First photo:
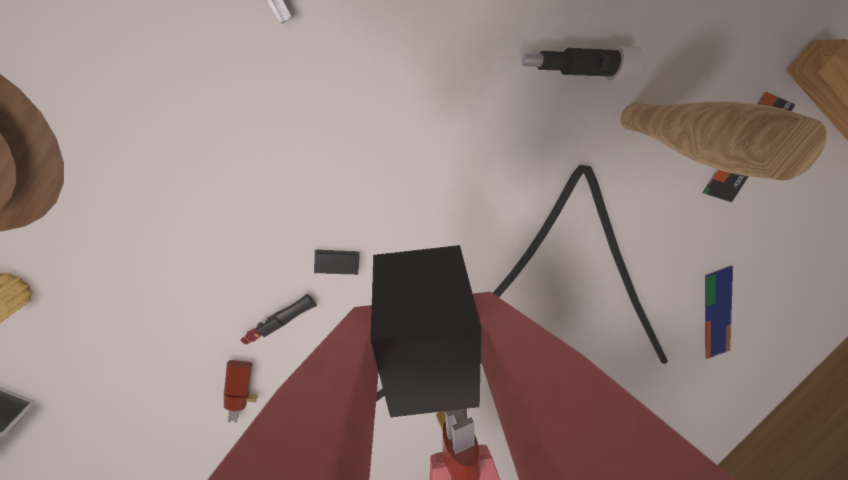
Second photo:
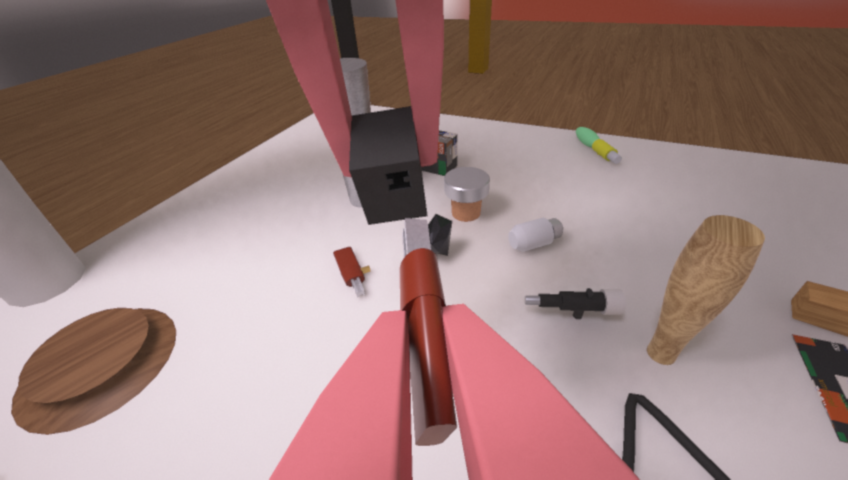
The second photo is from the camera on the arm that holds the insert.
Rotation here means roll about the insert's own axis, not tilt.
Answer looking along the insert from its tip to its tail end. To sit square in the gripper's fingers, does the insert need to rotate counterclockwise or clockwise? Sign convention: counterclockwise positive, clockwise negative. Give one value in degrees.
-13.2
